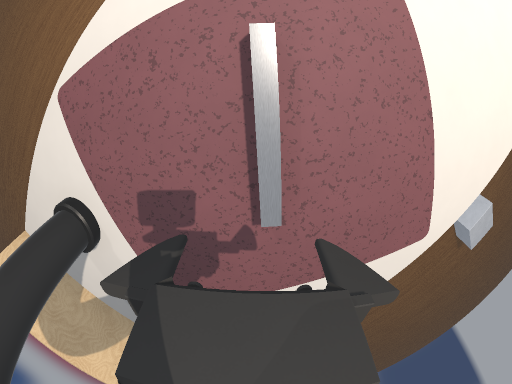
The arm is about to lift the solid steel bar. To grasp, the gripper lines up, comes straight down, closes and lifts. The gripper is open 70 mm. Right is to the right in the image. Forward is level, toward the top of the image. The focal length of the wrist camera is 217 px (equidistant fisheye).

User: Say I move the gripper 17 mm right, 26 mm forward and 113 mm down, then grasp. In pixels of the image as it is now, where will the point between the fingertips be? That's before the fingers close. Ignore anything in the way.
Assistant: [270, 145]

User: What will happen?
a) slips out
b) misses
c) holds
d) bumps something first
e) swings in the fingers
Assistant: c
